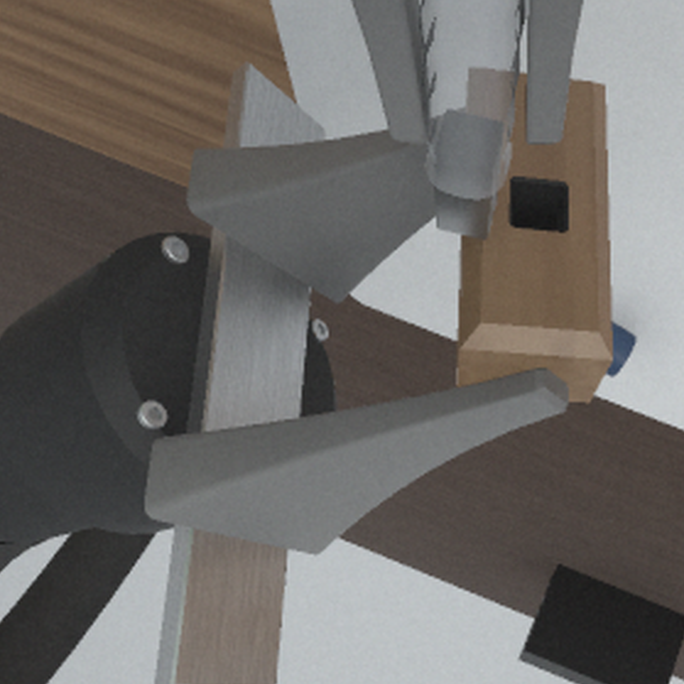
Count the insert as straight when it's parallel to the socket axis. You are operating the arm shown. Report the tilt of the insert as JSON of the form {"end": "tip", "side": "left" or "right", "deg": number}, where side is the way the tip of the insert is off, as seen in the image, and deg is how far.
{"end": "tip", "side": "right", "deg": 2}
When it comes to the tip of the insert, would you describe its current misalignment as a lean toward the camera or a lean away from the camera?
Toward
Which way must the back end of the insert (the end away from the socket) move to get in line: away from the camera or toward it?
Toward it
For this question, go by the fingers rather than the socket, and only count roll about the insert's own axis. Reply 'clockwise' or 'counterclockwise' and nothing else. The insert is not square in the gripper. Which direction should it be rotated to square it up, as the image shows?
counterclockwise
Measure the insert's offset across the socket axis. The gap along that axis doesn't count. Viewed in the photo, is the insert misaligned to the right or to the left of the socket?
Left
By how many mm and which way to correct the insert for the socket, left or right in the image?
9.2 mm right
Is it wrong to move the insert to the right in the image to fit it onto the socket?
No
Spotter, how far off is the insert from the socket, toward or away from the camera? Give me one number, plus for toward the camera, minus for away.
+4.2 mm
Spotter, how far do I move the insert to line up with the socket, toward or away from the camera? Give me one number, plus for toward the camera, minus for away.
-4.2 mm
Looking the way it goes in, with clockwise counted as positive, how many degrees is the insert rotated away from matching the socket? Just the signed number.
+10
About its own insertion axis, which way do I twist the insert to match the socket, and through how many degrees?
Counterclockwise, through 10 degrees.
